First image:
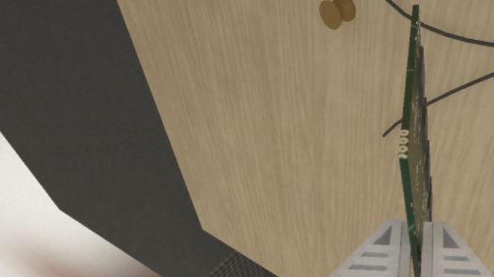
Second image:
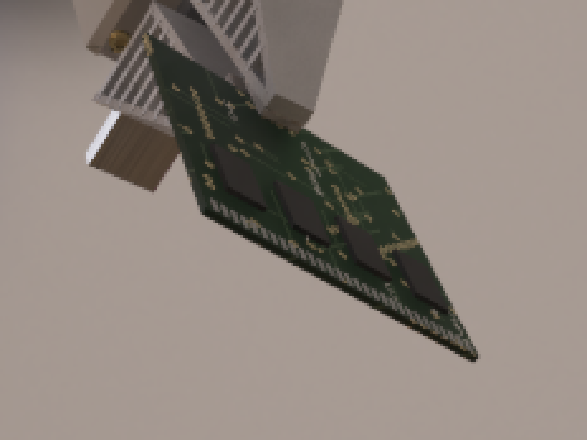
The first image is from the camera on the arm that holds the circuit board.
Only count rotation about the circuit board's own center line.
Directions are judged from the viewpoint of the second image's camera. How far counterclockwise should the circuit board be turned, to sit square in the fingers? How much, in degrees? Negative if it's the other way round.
6
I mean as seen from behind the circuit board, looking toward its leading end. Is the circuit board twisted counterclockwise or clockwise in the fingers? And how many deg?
counterclockwise, 6°
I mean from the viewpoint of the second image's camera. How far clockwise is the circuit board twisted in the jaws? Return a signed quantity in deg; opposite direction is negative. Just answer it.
6
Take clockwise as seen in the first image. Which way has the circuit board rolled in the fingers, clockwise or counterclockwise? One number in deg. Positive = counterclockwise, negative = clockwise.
6
